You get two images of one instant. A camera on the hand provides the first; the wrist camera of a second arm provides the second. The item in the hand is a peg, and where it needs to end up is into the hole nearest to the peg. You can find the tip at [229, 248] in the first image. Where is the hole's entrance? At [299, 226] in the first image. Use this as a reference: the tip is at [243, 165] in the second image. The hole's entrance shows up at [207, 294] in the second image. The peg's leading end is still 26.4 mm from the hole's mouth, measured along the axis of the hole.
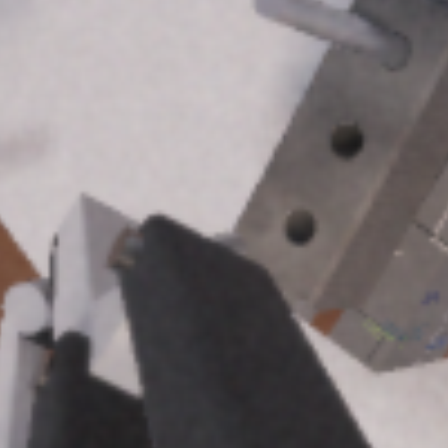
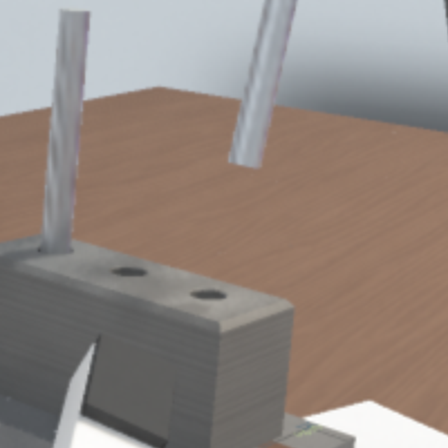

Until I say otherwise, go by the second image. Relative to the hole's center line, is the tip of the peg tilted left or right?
Left

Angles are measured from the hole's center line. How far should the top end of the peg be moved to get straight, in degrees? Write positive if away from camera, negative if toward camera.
-10°

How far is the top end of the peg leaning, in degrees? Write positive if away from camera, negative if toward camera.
+10°

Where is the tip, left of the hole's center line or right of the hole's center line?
Right

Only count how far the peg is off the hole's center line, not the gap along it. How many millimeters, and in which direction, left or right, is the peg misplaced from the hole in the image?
4.7 mm, right
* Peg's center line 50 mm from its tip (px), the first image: [110, 284]
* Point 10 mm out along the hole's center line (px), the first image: [276, 225]
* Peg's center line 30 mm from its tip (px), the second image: [277, 15]
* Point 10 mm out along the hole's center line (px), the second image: [212, 244]
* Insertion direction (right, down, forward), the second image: [-0.09, 0.99, 0.08]
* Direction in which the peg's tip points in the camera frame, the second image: [-0.22, 0.97, -0.09]
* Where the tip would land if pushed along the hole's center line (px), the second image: [231, 297]
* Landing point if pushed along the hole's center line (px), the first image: [295, 250]
